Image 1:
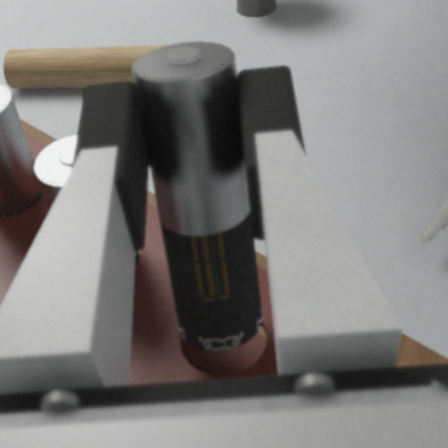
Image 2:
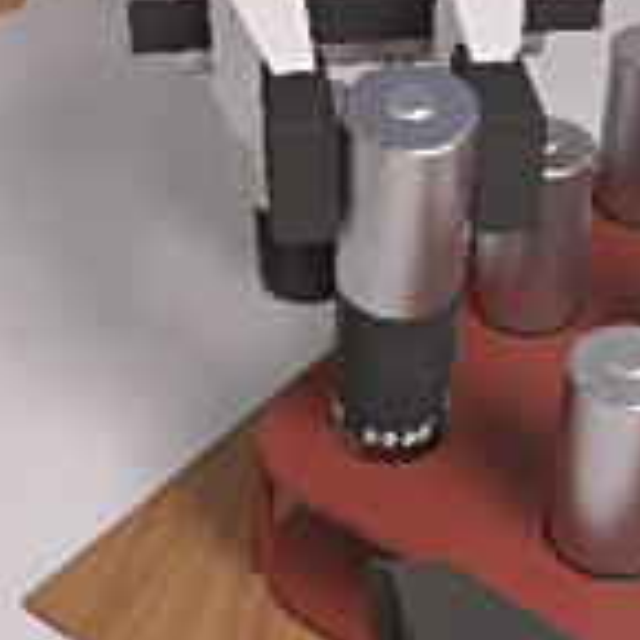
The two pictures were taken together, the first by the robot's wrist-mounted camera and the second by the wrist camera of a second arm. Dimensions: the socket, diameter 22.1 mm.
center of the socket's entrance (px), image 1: (222, 337)
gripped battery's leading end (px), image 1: (220, 320)
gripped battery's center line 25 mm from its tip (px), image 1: (208, 239)
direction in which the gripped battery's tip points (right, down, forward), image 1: [0.13, 0.88, 0.46]
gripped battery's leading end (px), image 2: (390, 401)
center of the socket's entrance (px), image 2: (389, 423)
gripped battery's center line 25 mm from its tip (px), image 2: (396, 308)
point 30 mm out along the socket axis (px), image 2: (392, 293)
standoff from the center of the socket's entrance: 6 mm
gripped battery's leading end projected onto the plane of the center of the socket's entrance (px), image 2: (389, 425)
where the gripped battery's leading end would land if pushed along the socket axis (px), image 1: (222, 335)
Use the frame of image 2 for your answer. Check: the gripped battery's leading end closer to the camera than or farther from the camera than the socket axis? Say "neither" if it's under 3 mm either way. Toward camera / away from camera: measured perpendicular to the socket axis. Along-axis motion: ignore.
neither
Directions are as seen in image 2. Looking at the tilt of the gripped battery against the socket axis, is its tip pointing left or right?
left
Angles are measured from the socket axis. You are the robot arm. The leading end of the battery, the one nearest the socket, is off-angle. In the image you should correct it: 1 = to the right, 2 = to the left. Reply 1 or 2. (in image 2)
1
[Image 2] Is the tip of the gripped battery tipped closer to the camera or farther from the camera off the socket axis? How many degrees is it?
10 degrees farther
